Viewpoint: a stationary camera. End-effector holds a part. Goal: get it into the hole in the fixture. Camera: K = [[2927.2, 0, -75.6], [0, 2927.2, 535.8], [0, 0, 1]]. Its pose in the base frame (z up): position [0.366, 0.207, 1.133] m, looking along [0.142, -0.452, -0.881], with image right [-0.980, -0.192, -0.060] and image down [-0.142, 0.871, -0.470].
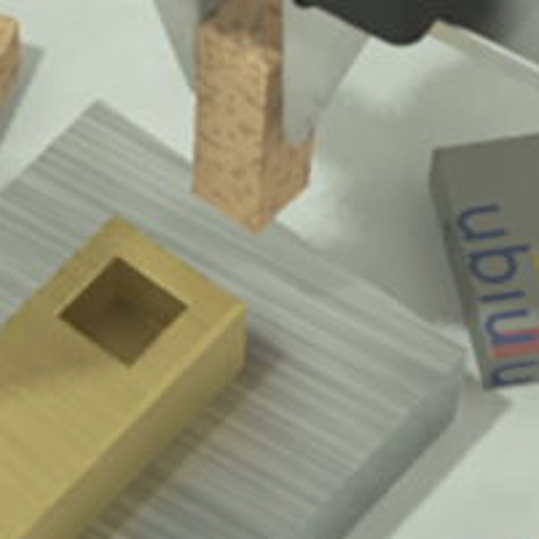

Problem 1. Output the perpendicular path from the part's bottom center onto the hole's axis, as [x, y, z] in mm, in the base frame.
[20.9, 28.1, 0.0]
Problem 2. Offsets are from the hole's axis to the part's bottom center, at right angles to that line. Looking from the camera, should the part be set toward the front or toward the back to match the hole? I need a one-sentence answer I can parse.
It should be set toward the front.
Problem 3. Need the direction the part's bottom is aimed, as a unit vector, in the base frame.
[0.00, 0.00, -1.00]
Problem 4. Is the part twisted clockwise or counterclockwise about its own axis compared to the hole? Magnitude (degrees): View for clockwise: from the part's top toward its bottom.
1° clockwise
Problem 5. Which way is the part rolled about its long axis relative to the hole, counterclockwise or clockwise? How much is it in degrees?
1° clockwise
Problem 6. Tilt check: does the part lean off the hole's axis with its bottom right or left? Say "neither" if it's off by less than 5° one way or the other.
neither
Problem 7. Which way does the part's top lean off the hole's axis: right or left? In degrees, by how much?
0°
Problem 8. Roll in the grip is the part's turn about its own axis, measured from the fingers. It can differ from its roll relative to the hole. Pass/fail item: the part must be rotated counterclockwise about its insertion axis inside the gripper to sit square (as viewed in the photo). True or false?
True
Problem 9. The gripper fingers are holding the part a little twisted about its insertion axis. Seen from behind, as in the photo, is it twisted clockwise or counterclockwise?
Clockwise
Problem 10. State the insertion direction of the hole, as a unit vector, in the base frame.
[0.00, 0.00, -1.00]
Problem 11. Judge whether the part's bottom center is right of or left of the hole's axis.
Right
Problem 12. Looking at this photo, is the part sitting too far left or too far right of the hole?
It's sitting too far right.
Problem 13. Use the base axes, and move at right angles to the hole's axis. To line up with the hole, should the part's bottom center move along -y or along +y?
+y
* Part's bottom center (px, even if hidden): (250, 190)
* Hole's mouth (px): (122, 309)
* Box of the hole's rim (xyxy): [56, 253, 189, 365]
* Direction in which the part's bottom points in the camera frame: [0.06, 0.47, 0.88]
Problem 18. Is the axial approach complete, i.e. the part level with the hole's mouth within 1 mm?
No
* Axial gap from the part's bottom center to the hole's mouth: 5.0 mm
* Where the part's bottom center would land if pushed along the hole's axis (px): (249, 205)
